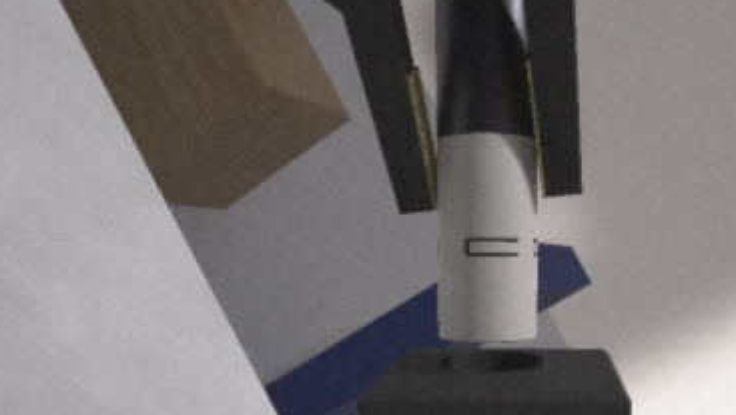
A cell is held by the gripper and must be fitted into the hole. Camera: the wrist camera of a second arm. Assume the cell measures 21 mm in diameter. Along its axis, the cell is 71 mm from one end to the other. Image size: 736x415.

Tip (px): (487,337)
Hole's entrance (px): (492,360)
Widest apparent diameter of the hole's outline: 106 px
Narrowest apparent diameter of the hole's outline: 21 px
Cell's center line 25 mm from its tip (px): (487,219)
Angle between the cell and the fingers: 26°
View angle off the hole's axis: 78°
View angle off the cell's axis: 83°
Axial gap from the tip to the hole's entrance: 6.5 mm
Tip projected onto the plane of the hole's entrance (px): (488,366)
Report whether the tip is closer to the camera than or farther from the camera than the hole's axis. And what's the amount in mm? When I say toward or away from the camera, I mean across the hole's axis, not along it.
Hard to tell from this view: probably between 10.0 mm closer and 0.0 mm. A closer look or another angle would help.
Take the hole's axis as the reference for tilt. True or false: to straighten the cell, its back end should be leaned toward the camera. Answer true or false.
true
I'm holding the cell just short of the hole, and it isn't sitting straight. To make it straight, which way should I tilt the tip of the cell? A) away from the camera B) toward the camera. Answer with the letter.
A
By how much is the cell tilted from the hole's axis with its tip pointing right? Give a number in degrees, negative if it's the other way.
0
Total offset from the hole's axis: 6.7 mm
